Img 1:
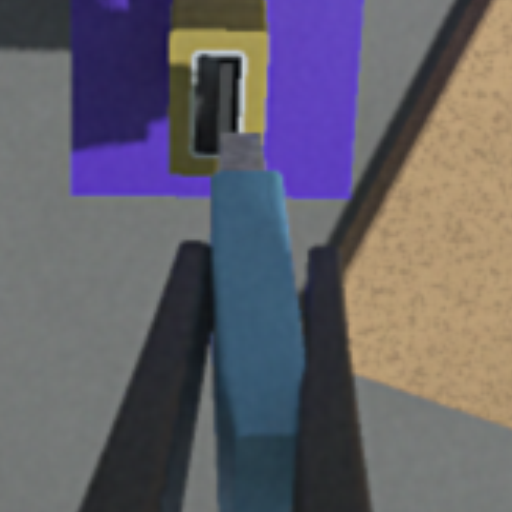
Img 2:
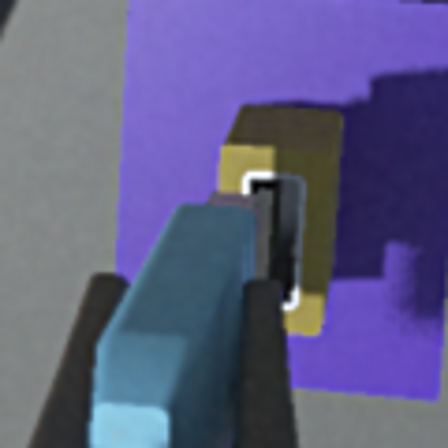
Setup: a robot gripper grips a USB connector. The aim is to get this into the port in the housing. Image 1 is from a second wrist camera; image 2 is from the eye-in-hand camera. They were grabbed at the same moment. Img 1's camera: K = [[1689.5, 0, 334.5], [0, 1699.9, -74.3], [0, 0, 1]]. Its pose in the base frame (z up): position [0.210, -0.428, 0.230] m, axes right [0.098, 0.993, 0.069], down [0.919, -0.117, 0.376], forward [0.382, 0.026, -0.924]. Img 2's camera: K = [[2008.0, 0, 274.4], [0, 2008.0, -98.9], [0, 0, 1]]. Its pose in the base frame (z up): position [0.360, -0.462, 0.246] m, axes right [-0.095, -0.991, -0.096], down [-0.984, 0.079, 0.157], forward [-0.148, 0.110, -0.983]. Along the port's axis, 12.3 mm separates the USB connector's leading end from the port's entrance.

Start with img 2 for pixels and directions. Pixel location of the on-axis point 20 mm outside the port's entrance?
[248, 315]

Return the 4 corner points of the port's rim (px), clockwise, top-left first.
[248, 175], [301, 180], [293, 305], [241, 300]

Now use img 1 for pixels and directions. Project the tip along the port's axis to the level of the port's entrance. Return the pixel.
[237, 125]

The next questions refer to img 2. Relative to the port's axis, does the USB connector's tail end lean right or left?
left

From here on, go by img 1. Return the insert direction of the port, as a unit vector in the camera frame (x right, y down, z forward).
[-0.07, -0.38, 0.92]

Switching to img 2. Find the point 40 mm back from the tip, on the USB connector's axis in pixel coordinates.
[151, 441]

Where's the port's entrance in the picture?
[271, 240]

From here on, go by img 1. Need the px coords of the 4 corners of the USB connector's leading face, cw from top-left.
[219, 131], [261, 131], [259, 229], [217, 230]

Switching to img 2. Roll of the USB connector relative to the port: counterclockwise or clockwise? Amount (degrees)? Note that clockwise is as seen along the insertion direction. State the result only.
counterclockwise, 1°

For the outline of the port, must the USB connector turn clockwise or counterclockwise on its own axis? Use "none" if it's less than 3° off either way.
none

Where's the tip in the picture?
[233, 256]

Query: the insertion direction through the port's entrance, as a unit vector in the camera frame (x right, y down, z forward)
[0.10, -0.16, 0.98]

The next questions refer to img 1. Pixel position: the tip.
[239, 181]

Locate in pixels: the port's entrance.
[217, 105]

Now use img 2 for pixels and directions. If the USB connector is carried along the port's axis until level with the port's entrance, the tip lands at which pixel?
[248, 213]

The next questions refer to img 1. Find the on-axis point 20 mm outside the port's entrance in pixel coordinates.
[218, 199]

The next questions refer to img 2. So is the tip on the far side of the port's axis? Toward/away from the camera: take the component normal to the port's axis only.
no

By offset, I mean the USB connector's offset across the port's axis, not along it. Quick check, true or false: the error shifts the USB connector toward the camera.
True

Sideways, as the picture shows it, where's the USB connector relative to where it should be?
Too far left

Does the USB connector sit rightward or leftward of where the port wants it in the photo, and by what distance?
Leftward, 2.9 mm

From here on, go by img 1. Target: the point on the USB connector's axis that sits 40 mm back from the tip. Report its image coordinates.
[260, 428]

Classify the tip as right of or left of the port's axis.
right

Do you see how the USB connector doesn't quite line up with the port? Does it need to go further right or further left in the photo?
It needs to go further left.
